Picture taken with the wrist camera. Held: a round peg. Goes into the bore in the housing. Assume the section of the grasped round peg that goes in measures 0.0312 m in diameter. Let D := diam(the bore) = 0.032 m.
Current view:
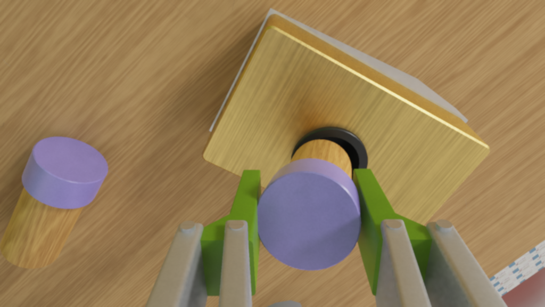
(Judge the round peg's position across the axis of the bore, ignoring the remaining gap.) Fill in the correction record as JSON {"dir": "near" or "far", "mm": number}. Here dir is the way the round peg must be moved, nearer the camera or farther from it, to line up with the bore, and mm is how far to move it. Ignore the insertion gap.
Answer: {"dir": "far", "mm": 1}
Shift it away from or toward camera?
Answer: Away
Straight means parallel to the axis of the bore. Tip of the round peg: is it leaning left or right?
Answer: Right.
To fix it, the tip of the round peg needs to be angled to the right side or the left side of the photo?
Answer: It needs to be angled to the left side.
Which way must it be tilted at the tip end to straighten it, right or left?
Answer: left
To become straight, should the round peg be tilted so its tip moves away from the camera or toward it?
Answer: It should be tilted so its tip moves toward the camera.
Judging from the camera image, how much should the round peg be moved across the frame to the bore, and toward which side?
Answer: 5 mm toward the right
